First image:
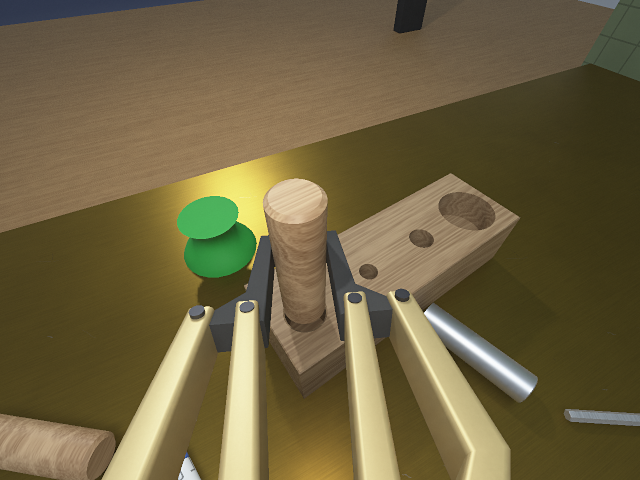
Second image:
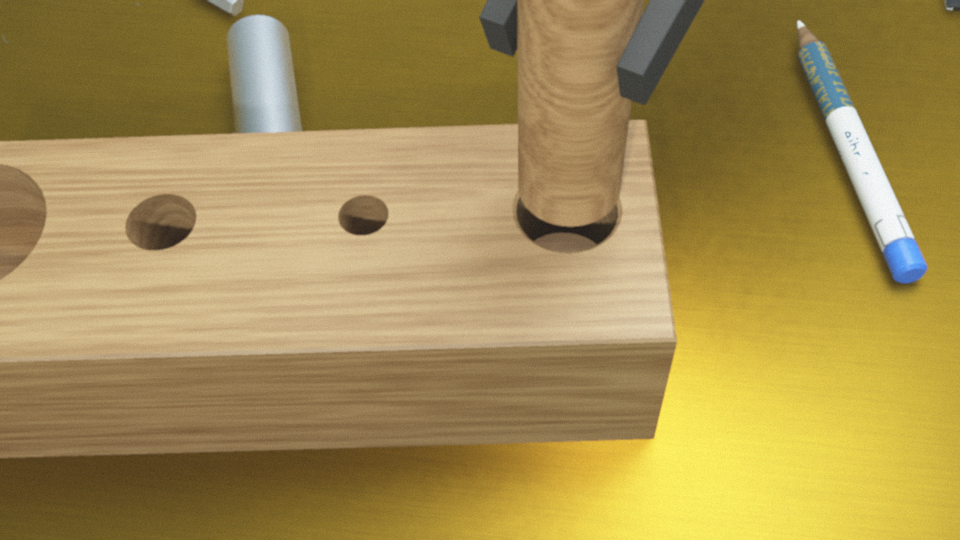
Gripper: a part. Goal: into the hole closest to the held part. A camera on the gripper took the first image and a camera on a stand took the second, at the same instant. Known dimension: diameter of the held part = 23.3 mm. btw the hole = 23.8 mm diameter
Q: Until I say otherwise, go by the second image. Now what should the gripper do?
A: It's lined up and straight, so slide it straight in.
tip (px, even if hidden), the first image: (304, 305)
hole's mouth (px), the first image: (305, 311)
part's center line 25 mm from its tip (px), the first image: (302, 282)
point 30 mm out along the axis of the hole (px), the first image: (302, 283)
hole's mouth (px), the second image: (567, 208)
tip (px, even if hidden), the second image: (568, 191)
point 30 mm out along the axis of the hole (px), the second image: (572, 121)
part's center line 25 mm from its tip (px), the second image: (573, 115)
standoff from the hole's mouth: 6 mm
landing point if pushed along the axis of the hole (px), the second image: (567, 208)
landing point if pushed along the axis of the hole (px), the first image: (305, 311)

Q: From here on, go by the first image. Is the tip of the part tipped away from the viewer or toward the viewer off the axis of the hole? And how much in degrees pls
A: 1° away
